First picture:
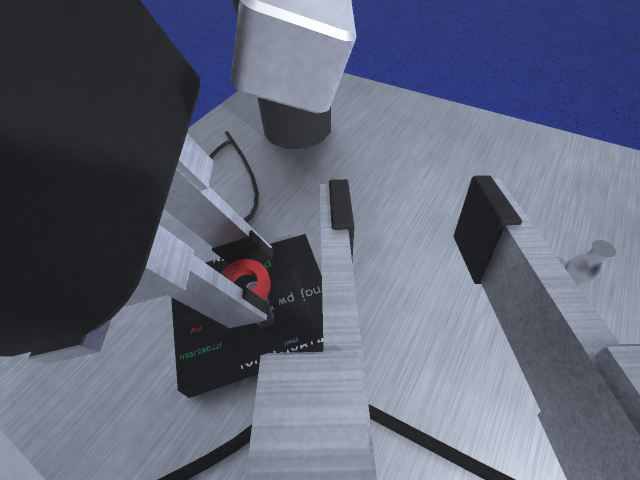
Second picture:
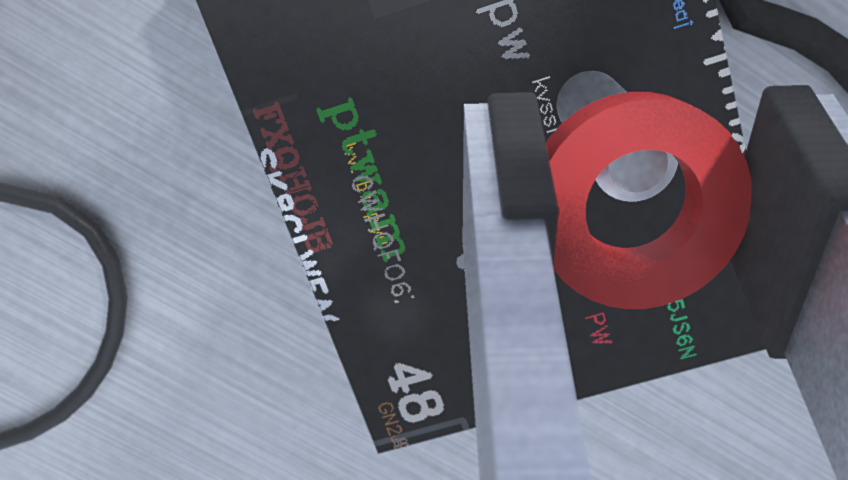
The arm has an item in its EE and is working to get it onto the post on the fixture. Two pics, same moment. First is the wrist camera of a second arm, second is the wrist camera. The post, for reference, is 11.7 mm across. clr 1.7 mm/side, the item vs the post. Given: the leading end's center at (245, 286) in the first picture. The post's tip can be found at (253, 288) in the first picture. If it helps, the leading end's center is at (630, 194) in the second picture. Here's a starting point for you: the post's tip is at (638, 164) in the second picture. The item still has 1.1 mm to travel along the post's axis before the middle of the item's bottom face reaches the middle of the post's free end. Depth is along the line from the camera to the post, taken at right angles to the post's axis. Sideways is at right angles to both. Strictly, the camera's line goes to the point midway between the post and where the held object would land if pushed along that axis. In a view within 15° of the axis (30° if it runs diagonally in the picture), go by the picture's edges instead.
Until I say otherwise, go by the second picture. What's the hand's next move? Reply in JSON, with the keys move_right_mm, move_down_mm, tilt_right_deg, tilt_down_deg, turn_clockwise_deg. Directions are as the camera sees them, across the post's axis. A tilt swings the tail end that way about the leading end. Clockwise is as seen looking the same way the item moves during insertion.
{"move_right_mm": 1.0, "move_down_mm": -3.9, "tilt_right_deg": -4, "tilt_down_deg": 2, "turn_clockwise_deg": 0}
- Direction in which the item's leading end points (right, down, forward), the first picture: [0.00, 0.55, 0.83]
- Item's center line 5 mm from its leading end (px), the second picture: (640, 204)
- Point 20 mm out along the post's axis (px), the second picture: (675, 211)
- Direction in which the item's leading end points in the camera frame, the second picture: [-0.04, -0.31, 0.95]
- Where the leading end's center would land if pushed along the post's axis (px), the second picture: (628, 192)
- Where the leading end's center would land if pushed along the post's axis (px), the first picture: (246, 287)
